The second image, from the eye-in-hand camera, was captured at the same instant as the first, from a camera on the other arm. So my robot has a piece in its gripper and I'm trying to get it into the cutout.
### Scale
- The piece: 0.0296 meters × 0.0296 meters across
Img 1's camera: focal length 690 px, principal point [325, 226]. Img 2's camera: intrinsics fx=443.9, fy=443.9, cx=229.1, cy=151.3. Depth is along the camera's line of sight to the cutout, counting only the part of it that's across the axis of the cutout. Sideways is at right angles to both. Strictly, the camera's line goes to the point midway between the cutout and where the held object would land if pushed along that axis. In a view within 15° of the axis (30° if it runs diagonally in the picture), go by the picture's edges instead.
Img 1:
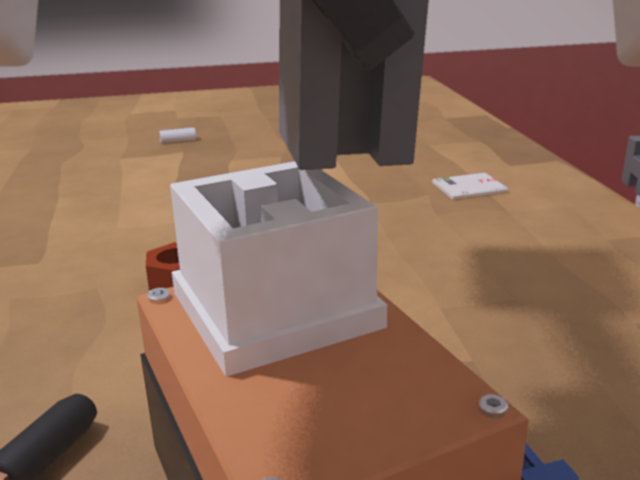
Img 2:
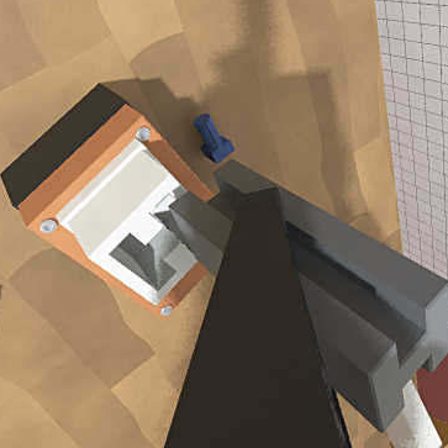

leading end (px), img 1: [342, 148]
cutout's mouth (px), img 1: [269, 194]
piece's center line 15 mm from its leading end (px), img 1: [345, 93]
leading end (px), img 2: [212, 209]
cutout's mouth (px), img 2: [163, 243]
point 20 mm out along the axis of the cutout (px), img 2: [188, 271]
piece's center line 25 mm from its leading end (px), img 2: [254, 240]
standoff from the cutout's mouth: 8.3 mm
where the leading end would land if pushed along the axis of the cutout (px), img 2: [201, 200]
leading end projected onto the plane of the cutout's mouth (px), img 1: [342, 178]
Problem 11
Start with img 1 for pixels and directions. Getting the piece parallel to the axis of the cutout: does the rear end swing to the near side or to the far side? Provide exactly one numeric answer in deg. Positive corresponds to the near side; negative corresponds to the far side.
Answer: -1
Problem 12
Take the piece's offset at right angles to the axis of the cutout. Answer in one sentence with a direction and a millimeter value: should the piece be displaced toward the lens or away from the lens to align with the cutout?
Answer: It should be displaced 10.4 mm toward the lens.
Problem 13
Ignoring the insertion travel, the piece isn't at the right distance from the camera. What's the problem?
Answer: It's too far from the camera.
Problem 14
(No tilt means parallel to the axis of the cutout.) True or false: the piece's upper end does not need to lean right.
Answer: true
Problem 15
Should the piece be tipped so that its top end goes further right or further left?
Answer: left
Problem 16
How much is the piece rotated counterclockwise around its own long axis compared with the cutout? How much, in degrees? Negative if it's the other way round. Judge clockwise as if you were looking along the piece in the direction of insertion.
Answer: -14
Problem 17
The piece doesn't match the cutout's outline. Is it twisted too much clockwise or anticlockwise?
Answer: clockwise
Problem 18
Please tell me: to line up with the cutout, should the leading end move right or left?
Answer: left
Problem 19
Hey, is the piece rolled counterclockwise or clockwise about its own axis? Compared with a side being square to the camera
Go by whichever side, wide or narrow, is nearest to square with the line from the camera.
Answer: counterclockwise
